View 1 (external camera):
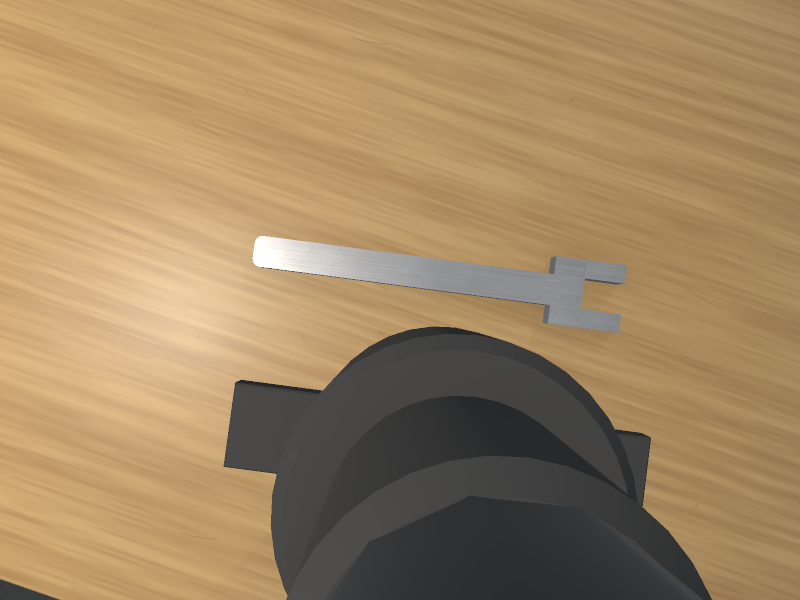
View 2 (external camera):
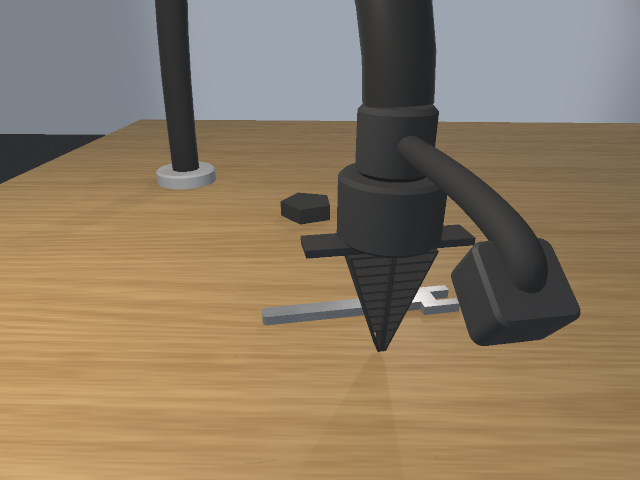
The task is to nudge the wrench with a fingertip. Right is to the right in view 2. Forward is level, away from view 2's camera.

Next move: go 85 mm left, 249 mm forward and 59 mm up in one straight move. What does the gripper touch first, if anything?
Nothing
